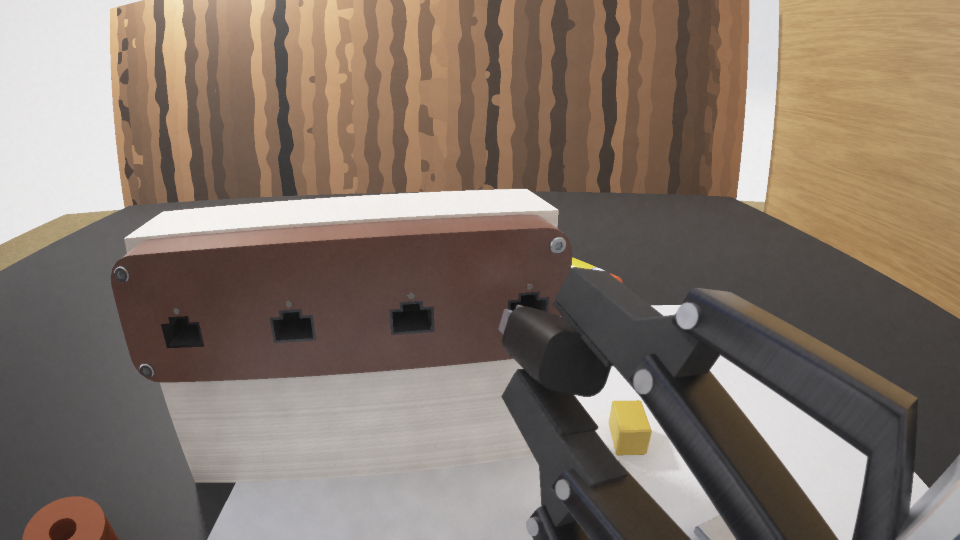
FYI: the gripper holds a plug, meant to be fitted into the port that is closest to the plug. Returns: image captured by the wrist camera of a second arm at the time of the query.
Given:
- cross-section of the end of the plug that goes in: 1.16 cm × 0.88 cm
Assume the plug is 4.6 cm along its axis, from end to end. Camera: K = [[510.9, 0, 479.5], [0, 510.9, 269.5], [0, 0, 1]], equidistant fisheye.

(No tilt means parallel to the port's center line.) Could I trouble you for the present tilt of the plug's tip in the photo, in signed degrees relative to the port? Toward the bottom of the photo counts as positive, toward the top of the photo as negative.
+14°
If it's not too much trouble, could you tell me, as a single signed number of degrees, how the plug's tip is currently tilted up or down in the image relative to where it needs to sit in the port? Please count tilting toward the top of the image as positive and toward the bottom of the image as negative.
-14°
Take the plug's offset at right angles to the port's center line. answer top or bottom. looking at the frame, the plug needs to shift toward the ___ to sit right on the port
bottom
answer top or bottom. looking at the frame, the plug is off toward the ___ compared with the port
top
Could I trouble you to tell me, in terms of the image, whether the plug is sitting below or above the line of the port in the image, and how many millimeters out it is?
Above, 1.4 mm
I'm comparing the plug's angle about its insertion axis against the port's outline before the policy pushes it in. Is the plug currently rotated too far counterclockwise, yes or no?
No.
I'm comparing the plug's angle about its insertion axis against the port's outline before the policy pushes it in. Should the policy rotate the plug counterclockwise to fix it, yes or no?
Yes.
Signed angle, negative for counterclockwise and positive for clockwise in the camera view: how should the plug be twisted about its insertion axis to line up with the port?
-20°
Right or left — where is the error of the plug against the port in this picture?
Left
